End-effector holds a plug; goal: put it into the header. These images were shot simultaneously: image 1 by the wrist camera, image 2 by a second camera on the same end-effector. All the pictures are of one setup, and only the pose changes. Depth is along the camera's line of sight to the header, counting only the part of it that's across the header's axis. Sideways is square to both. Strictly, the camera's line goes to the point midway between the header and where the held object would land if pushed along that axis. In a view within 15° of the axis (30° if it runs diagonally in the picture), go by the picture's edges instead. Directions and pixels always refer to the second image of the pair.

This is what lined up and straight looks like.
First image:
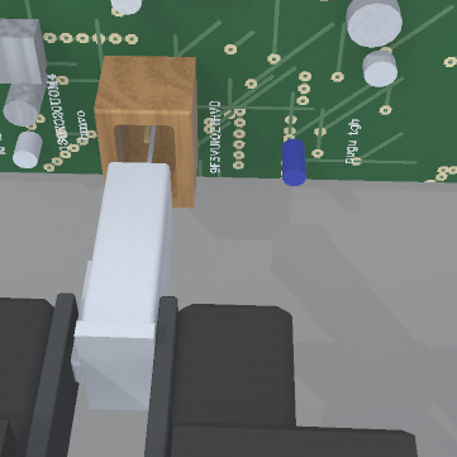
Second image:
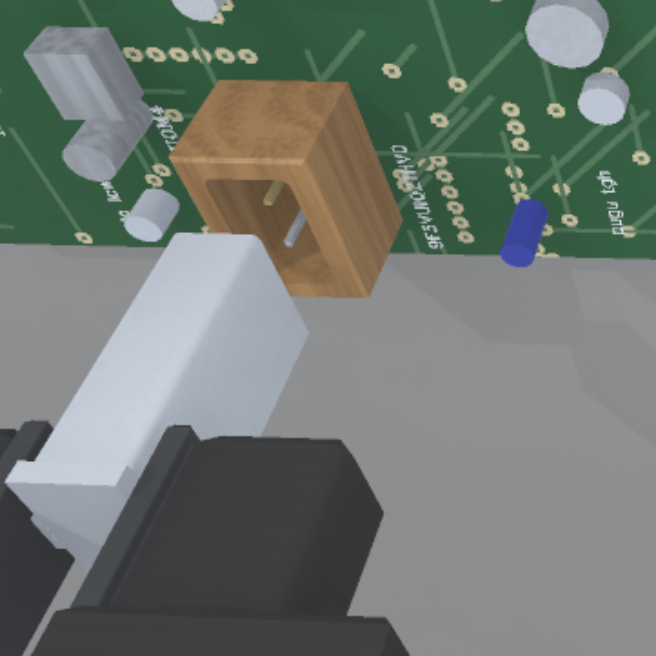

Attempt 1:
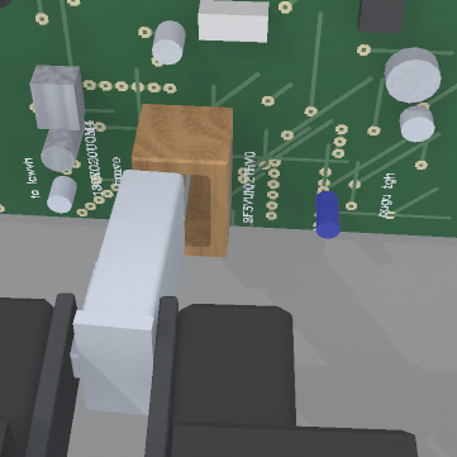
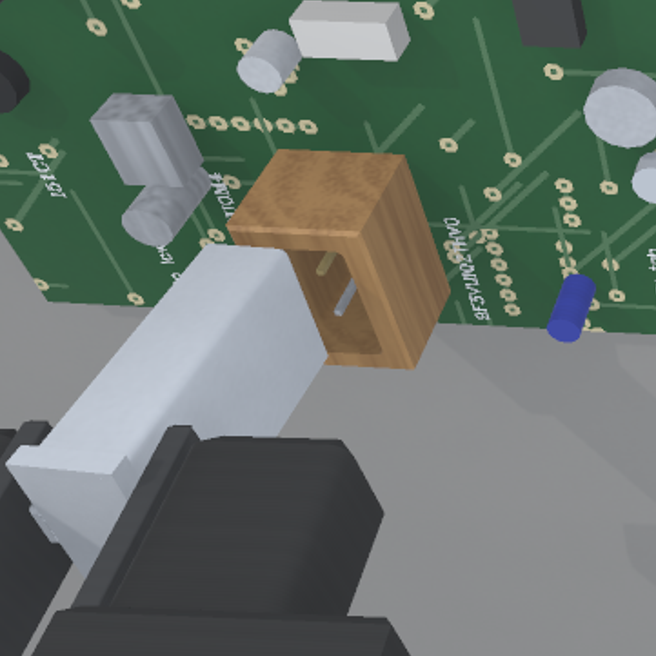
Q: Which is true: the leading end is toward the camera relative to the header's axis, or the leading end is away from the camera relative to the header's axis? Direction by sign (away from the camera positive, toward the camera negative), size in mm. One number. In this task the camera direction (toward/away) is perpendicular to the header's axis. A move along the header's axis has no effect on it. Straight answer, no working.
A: -0.3
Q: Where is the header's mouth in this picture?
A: (323, 303)
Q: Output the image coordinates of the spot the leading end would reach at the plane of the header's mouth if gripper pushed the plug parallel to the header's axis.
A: (282, 281)
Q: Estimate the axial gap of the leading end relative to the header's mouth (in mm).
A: 2.9 mm

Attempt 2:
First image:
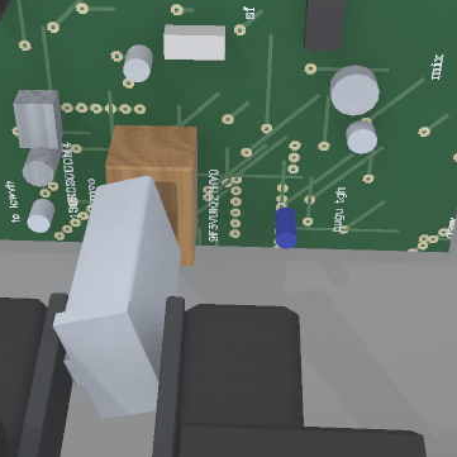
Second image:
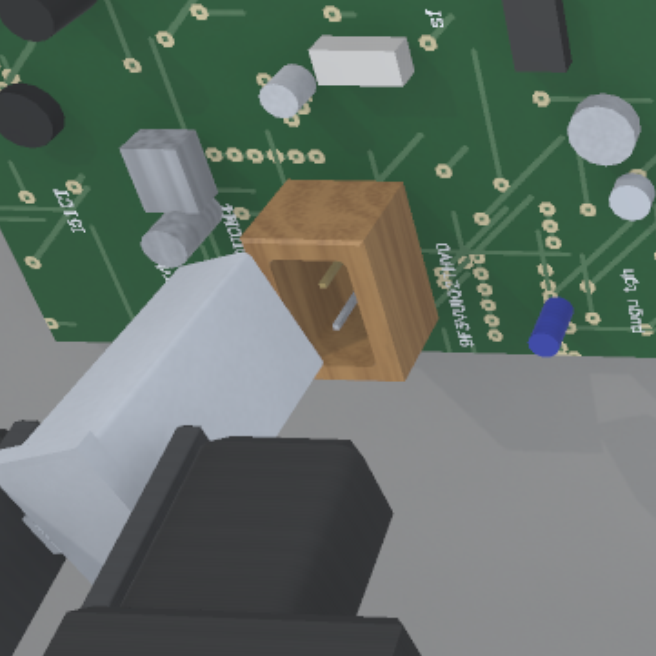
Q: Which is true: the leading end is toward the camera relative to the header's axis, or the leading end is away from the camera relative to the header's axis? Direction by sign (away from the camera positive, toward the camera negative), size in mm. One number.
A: -6.6
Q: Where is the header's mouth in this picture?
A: (324, 314)
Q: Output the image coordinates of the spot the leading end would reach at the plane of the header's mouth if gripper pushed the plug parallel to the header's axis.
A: (300, 251)
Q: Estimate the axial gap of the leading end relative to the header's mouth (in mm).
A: 11.4 mm

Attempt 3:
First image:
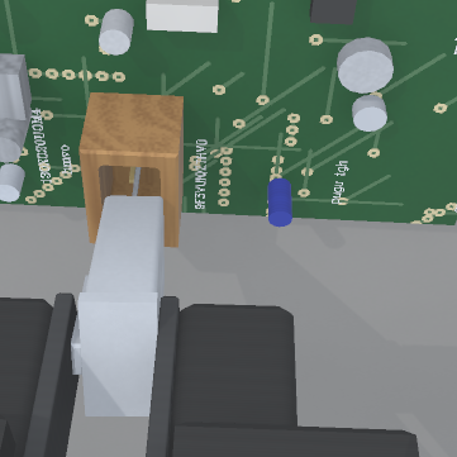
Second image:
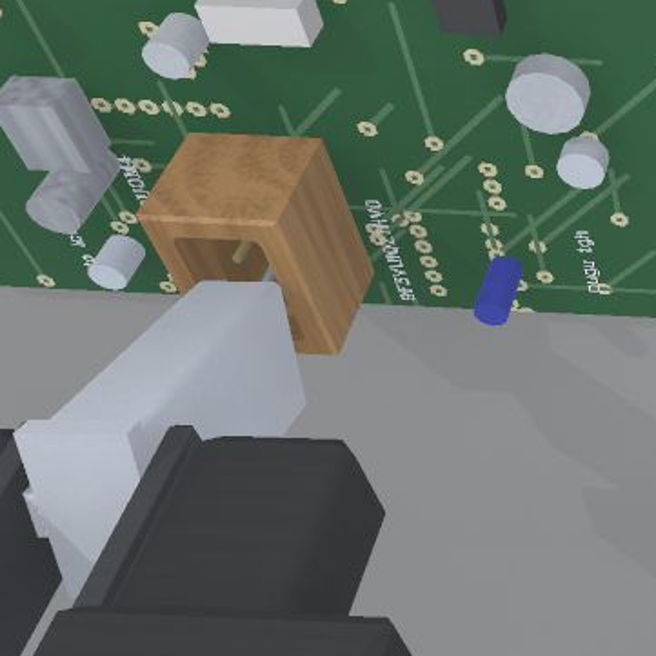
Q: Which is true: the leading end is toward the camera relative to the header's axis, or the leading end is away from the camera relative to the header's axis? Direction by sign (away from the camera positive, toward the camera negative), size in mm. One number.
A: +3.7
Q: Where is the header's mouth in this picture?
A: (241, 291)
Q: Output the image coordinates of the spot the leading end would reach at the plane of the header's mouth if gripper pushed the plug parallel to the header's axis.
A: (264, 323)
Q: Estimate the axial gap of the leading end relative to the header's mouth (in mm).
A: 2.9 mm

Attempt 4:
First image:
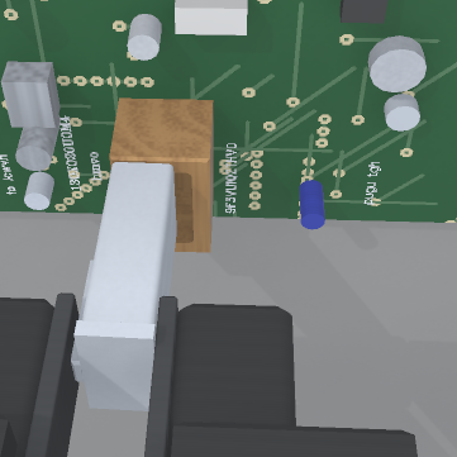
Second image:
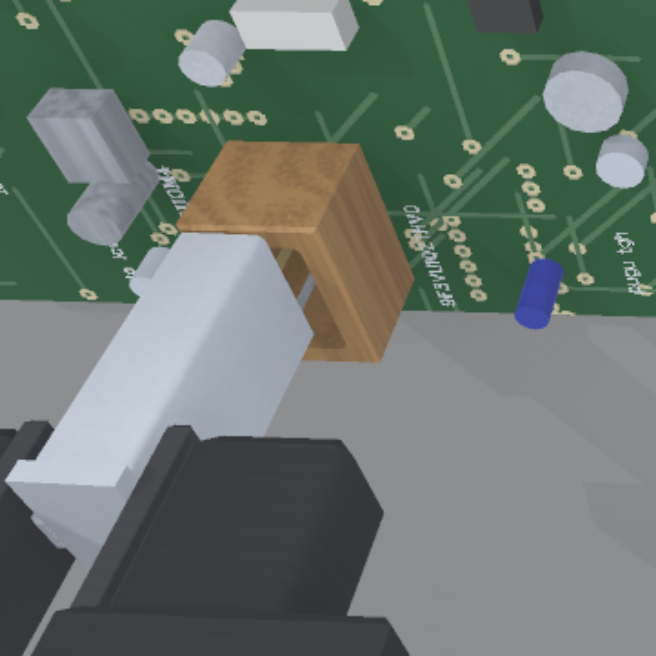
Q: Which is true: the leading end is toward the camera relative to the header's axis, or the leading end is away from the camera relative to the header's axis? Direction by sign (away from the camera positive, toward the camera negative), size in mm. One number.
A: -0.6
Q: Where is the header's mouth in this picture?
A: (282, 299)
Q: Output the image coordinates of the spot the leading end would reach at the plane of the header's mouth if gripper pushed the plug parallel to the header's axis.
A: (251, 283)
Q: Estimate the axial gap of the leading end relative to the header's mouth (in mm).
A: 0.2 mm

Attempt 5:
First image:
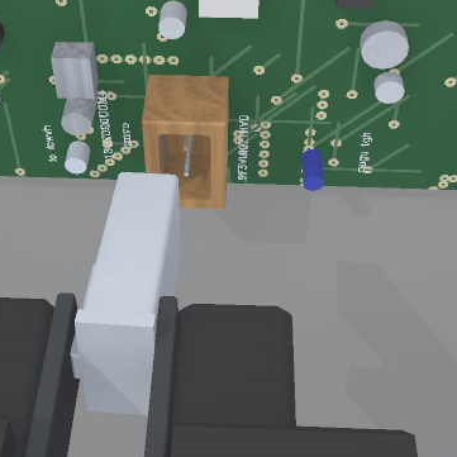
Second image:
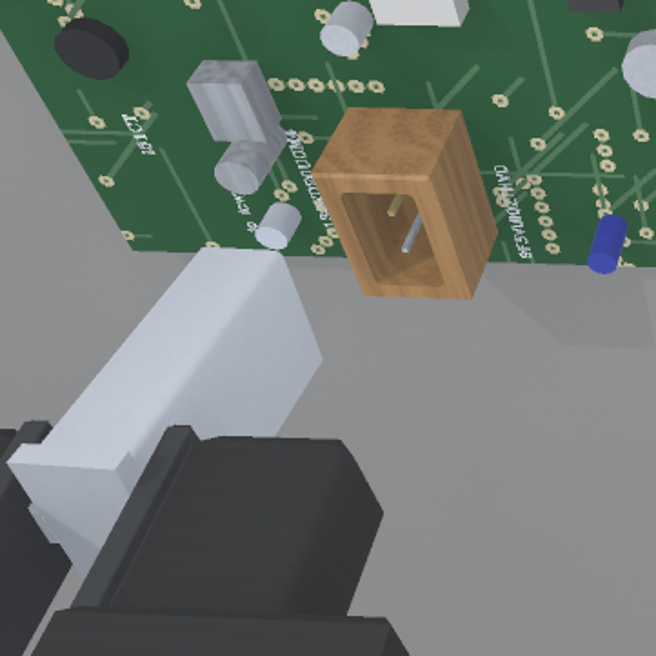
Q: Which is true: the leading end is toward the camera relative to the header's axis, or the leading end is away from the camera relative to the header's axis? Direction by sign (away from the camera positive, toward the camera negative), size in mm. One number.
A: -6.8
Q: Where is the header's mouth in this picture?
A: (393, 241)
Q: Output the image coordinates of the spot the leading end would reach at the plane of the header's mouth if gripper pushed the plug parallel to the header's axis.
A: (338, 172)
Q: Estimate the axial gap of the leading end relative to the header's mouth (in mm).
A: 20.5 mm
